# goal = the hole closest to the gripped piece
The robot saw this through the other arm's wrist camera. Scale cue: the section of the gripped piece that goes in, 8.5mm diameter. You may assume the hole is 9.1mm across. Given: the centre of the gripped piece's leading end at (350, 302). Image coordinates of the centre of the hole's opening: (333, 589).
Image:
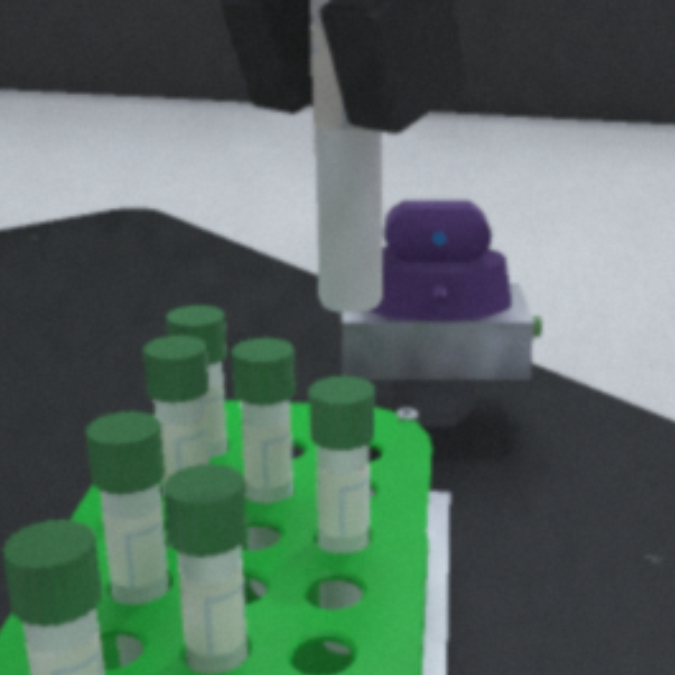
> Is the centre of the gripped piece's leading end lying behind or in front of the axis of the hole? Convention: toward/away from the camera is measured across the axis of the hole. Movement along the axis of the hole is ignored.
in front
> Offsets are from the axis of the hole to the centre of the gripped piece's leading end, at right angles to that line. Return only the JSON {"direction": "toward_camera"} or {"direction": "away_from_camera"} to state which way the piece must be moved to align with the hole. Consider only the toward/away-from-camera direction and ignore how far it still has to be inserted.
{"direction": "away_from_camera"}
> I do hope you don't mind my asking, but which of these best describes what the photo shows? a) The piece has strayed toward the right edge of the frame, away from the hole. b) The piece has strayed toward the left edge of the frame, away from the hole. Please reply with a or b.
a
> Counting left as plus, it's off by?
-3 mm
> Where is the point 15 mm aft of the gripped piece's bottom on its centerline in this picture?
(349, 195)
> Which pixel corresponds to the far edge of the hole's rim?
(333, 572)
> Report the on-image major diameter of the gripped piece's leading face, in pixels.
56
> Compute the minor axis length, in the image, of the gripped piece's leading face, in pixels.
20
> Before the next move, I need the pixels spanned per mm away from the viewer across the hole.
3.8
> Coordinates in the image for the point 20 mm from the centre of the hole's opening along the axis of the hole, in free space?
(331, 479)
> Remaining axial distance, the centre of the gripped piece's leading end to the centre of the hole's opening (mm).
50 mm
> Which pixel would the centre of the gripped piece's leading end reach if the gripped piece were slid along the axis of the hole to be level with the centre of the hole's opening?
(353, 603)
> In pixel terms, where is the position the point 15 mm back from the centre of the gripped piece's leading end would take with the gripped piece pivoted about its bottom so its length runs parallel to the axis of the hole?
(349, 195)
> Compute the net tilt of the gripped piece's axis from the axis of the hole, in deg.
0
